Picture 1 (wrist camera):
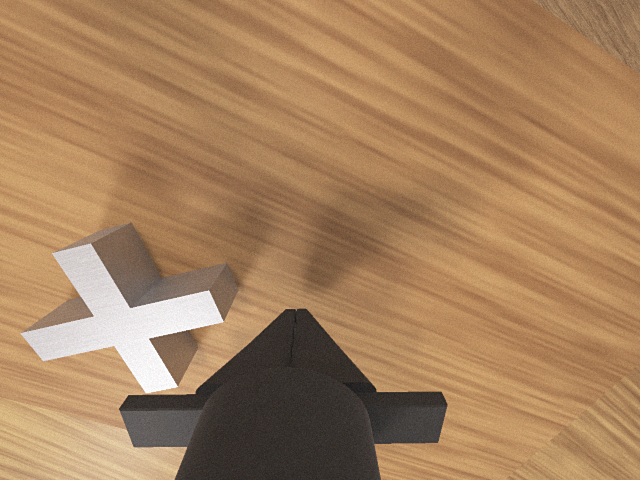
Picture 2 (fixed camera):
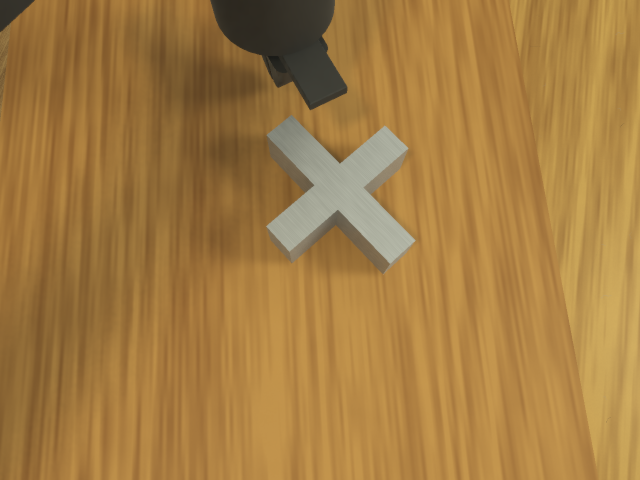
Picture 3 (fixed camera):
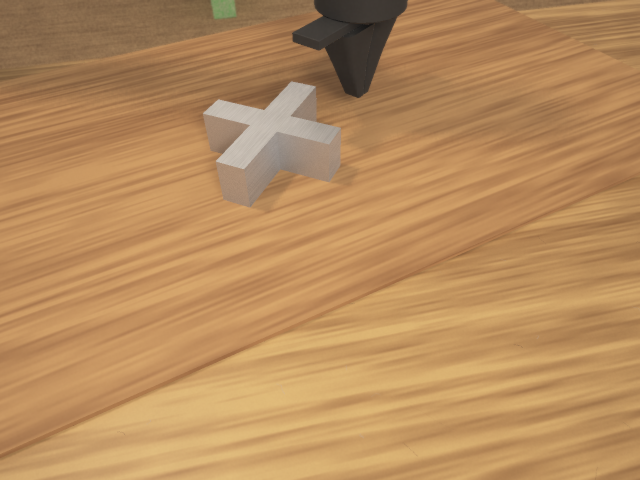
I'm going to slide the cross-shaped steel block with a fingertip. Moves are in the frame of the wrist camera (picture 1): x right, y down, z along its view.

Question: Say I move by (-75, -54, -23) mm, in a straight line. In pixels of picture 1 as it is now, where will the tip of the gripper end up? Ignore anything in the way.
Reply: (129, 213)

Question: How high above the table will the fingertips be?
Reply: 11 mm

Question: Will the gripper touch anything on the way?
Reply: Yes.

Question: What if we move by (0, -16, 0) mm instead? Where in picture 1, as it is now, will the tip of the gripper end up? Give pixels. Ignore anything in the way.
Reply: (296, 288)

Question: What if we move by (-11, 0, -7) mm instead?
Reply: (273, 321)
